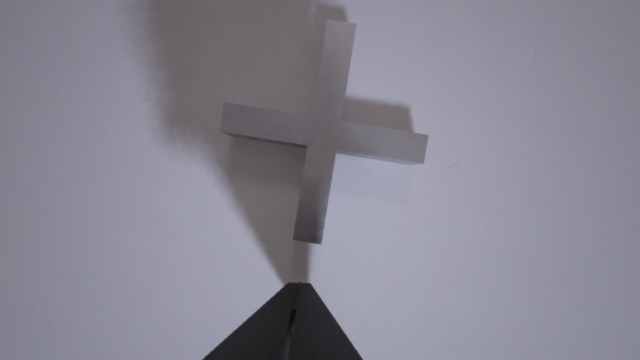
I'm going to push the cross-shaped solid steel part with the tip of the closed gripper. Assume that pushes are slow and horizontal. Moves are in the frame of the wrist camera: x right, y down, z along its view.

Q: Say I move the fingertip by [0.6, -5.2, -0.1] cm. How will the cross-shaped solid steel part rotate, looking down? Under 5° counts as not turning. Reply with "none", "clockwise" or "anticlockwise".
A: none
